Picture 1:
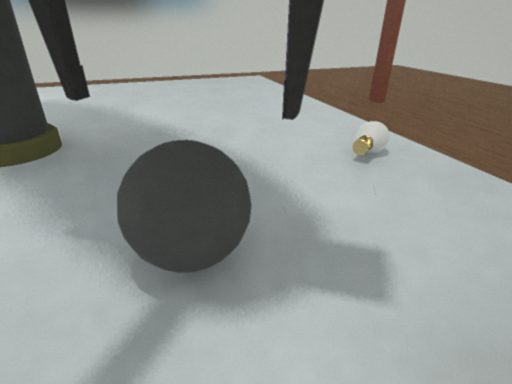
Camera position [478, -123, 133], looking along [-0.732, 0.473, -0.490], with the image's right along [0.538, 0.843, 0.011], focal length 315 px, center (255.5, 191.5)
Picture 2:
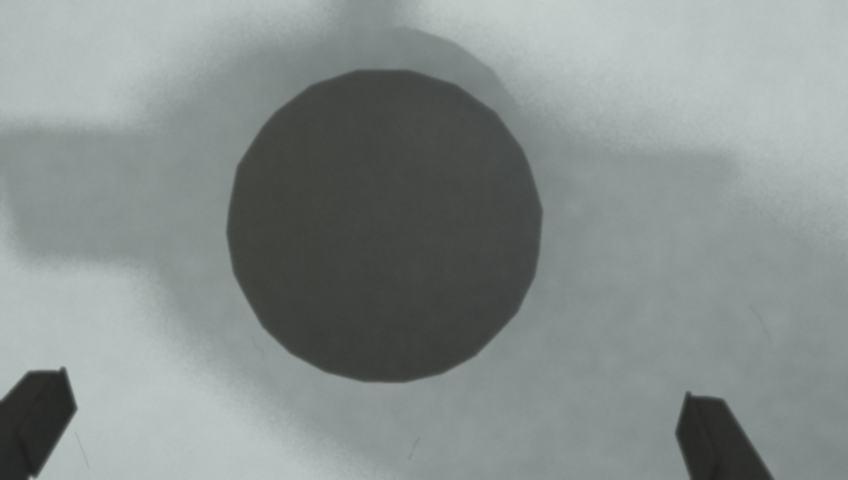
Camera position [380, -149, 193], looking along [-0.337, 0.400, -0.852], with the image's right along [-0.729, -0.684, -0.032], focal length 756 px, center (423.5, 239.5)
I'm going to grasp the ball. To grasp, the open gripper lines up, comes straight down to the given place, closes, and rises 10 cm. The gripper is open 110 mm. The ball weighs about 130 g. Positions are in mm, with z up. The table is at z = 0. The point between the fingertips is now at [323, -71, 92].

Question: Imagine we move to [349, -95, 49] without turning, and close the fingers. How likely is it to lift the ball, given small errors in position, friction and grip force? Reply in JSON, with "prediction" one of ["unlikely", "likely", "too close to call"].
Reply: {"prediction": "unlikely"}
